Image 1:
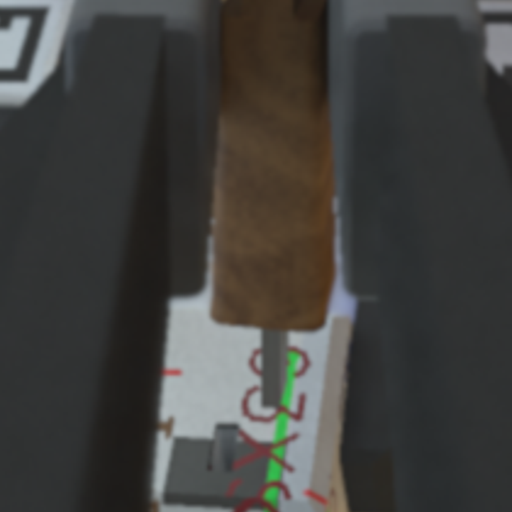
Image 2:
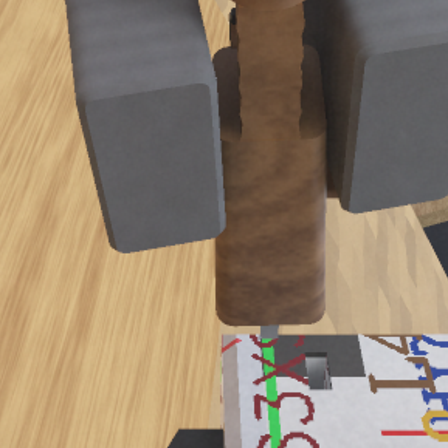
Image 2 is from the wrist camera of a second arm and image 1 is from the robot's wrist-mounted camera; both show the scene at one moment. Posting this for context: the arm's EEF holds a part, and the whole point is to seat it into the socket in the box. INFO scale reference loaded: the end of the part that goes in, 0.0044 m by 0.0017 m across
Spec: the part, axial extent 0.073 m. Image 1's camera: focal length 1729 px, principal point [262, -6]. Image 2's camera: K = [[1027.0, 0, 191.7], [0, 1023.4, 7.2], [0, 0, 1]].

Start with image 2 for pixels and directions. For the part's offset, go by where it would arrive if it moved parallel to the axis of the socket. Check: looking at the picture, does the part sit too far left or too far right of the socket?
Too far left

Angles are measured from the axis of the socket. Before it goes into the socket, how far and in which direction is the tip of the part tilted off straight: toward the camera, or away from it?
21° away from the camera

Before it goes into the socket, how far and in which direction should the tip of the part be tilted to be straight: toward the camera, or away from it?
21° toward the camera

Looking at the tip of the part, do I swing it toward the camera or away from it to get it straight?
Toward

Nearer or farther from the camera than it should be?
nearer

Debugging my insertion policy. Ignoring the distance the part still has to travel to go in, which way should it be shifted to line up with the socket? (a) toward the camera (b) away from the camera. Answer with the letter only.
b

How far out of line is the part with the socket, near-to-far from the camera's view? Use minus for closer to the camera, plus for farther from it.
-1.3 mm

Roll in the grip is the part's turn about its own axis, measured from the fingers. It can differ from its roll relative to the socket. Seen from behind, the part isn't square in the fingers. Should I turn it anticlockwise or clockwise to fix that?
anticlockwise
